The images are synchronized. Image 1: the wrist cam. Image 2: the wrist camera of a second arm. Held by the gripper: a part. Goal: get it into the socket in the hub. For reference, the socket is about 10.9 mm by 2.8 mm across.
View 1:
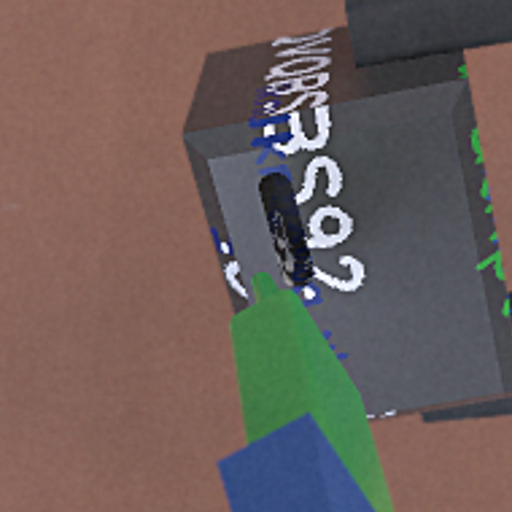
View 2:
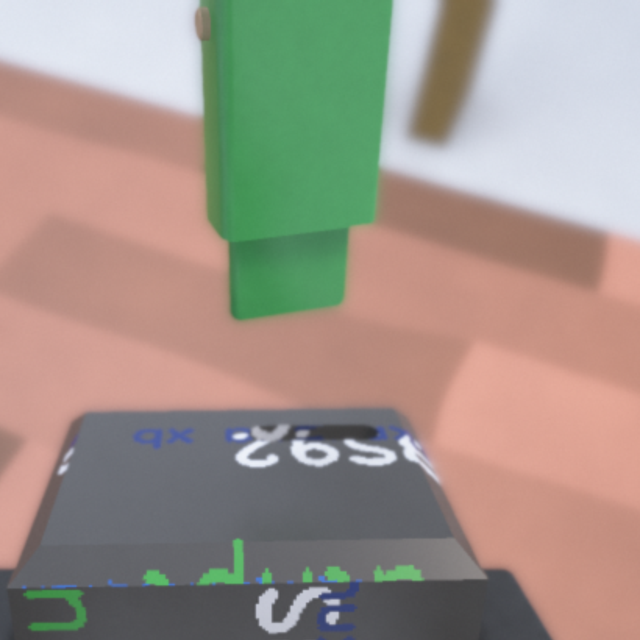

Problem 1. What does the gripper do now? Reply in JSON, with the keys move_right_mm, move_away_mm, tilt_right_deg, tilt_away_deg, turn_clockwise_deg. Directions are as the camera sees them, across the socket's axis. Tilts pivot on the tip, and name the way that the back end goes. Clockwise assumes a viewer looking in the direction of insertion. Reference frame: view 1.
{"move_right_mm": -0.7, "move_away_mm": -2.3, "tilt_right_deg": -9, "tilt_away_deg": 2, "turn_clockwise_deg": 16}
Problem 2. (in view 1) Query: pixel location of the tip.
[286, 317]
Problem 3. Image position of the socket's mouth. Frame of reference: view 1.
[287, 231]
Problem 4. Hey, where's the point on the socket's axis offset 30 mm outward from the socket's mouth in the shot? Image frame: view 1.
[264, 424]
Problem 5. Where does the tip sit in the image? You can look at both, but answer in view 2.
[287, 309]
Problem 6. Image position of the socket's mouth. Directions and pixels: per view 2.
[314, 432]
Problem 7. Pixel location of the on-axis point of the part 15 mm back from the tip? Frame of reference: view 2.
[293, 112]
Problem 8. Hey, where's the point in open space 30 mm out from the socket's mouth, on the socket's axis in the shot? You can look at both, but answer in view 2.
[329, 41]
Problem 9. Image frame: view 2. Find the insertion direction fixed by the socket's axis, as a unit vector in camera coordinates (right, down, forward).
[0.00, 0.91, 0.41]
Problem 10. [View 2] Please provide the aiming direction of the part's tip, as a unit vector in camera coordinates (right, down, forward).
[0.00, 0.84, 0.55]
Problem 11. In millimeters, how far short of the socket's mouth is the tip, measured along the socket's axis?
10.8 mm
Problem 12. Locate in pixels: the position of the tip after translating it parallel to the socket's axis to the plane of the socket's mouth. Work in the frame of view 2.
[285, 432]
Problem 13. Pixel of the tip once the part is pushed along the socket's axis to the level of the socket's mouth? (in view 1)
[292, 256]
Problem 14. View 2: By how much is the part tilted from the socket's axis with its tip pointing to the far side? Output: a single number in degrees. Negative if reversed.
+9
